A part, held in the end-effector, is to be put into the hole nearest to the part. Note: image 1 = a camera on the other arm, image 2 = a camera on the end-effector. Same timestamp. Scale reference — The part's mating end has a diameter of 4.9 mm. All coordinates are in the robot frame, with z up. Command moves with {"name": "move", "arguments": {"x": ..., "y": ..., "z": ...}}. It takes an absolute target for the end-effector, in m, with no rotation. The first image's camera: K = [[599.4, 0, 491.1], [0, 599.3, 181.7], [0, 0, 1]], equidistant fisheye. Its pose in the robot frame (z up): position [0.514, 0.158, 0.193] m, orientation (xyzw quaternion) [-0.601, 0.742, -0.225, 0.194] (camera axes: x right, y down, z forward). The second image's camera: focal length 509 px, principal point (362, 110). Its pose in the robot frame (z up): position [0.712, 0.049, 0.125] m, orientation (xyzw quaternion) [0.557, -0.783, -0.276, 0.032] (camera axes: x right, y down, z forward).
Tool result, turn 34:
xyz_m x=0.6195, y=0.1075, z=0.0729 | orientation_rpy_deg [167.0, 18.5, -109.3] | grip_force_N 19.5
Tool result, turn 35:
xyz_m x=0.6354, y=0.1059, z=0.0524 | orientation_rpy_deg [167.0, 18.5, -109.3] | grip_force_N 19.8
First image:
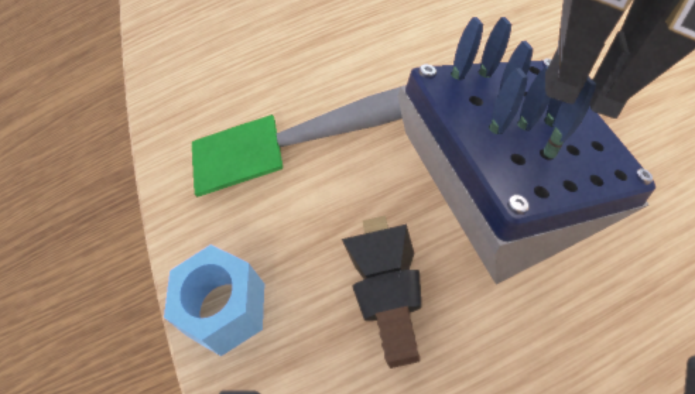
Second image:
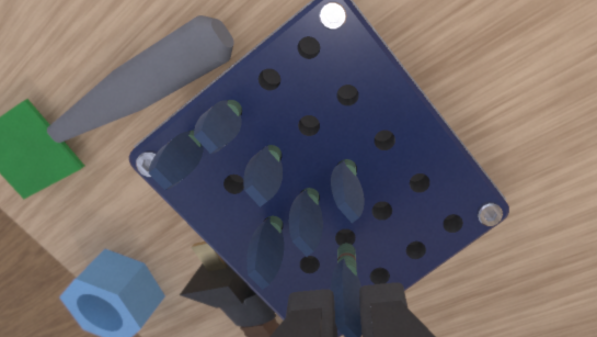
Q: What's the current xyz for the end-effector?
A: x=0.6354, y=0.1059, z=0.0524
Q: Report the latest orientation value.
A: [167.0, 18.5, -109.3]
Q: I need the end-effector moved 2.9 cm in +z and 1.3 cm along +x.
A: {"name": "move", "arguments": {"x": 0.6484, "y": 0.1059, "z": 0.0814}}
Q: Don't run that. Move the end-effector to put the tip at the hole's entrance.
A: {"name": "move", "arguments": {"x": 0.6373, "y": 0.1063, "z": 0.0493}}
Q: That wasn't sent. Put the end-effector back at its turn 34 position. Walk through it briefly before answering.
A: Now at x=0.6354, y=0.1059, z=0.0524
Move by x=-0.0159, y=0.0016, z=0.0205
x: 0.6354 - 0.0159 = 0.6195
y: 0.1059 + 0.0016 = 0.1075
z: 0.0524 + 0.0205 = 0.0729
So: {"name": "move", "arguments": {"x": 0.6195, "y": 0.1075, "z": 0.0729}}
